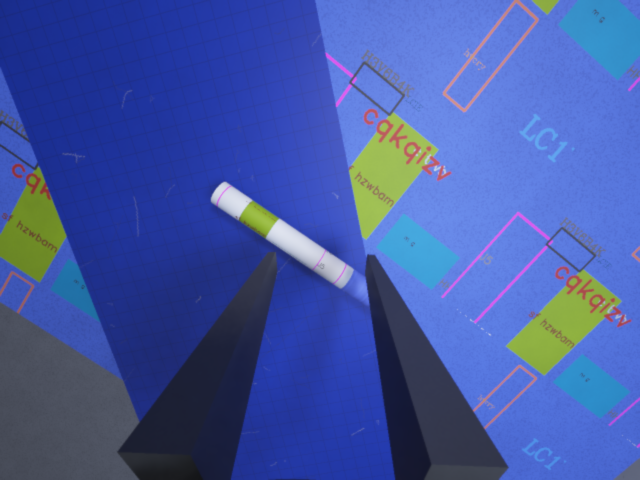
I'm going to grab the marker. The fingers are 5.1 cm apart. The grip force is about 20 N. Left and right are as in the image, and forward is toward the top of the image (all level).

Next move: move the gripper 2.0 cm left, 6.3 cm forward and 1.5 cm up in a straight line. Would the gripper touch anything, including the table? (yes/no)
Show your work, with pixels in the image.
Path of the gripper's tip: (321, 262) to (279, 142)
Height above the table: 3.2 cm to 4.8 cm
Nothing is in the way.
Answer: no
